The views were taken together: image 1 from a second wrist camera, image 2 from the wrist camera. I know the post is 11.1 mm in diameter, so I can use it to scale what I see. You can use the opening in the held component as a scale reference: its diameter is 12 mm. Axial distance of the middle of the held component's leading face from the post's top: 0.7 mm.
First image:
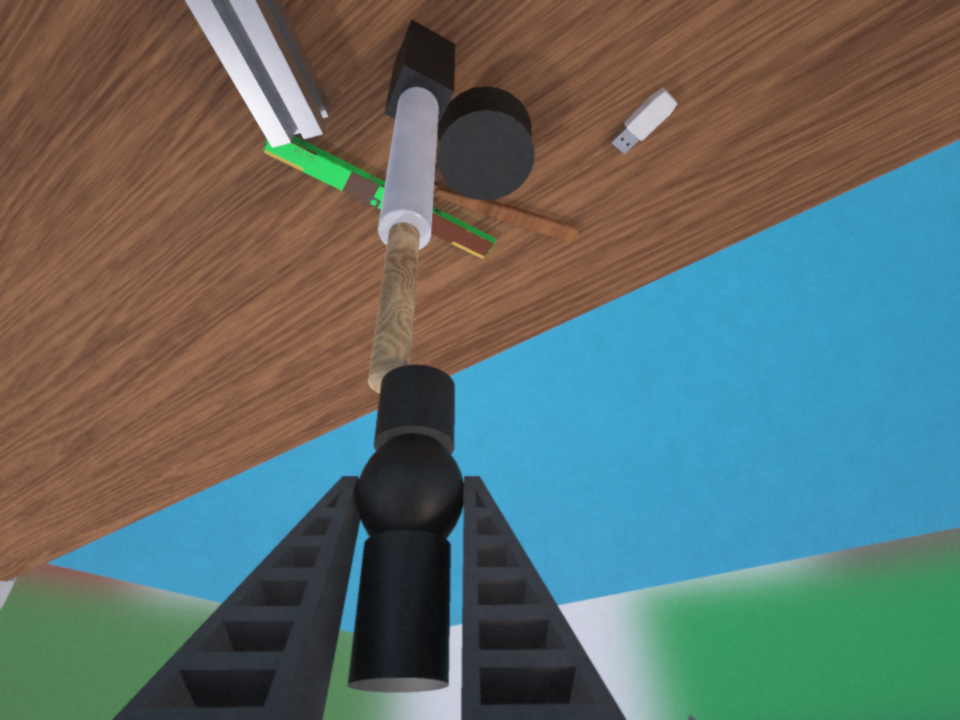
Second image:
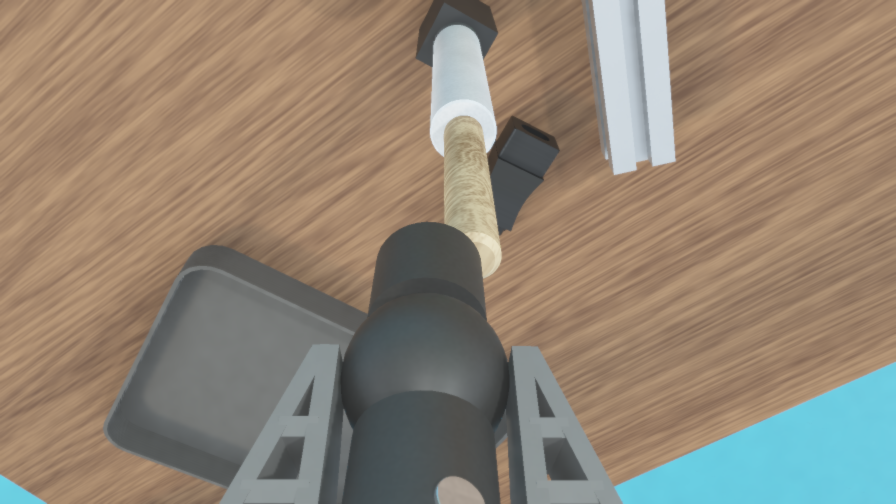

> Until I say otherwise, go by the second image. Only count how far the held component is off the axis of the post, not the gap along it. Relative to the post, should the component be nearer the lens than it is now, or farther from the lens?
Nearer

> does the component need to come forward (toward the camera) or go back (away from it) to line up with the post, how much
forward, 0.8 mm
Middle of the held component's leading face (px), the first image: (418, 386)
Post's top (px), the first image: (387, 386)
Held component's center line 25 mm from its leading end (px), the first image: (412, 469)
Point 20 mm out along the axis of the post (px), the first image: (380, 451)
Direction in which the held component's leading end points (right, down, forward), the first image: [-0.02, -0.78, 0.62]
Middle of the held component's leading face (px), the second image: (428, 267)
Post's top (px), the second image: (473, 260)
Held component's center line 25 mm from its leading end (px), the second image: (426, 352)
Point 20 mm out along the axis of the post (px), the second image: (478, 324)
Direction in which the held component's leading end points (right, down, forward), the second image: [-0.01, -0.52, 0.85]
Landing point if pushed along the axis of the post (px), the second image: (428, 265)
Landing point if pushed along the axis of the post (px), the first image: (418, 384)
